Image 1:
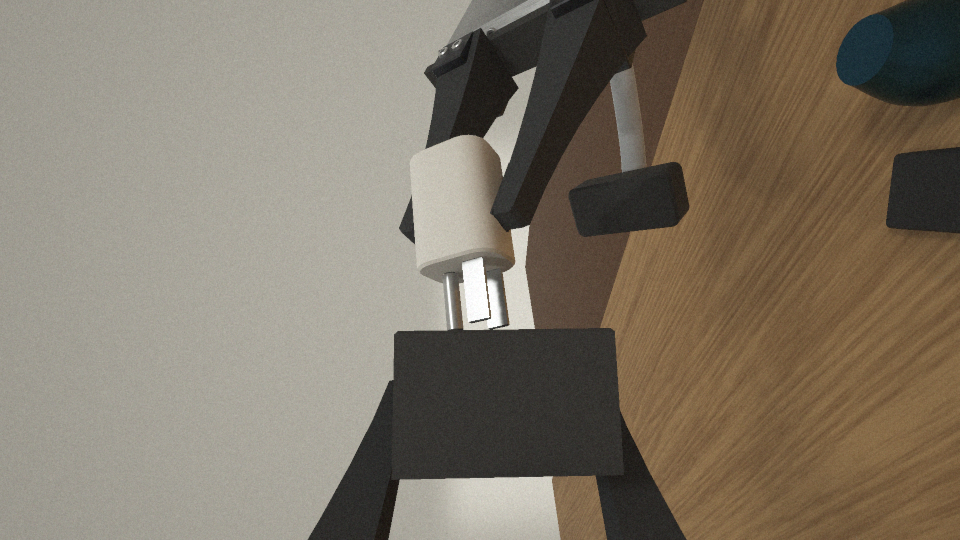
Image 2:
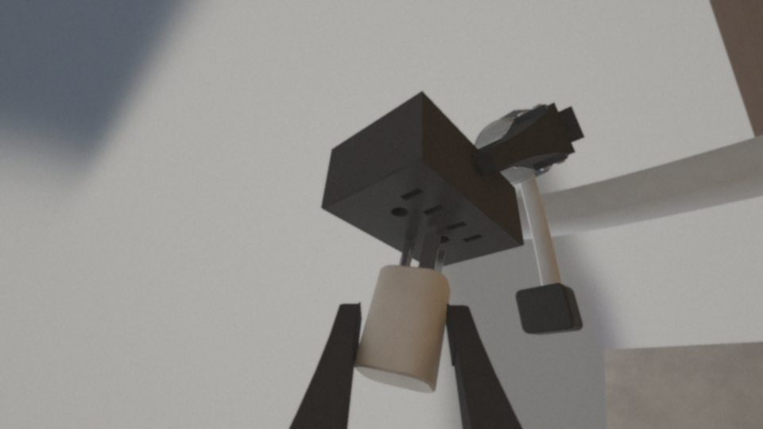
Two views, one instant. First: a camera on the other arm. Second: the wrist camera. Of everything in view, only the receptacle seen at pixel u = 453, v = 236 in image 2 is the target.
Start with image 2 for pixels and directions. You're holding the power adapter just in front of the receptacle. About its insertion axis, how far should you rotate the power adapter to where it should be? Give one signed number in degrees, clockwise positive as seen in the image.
-26°

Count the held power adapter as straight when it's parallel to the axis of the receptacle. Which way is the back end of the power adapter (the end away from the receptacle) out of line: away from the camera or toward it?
Toward it

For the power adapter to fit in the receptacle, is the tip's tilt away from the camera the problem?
Yes

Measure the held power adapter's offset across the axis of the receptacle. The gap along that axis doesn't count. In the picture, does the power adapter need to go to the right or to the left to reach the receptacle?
It needs to go to the right.

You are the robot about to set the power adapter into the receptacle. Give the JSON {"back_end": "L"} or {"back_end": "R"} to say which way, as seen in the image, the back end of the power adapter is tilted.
{"back_end": "L"}

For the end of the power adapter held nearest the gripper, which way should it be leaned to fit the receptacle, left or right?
right

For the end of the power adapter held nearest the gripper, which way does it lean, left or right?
left

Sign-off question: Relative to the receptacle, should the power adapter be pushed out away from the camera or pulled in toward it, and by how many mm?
In toward the camera, 2.4 mm

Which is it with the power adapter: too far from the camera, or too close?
Too far from the camera, 2.4 mm.
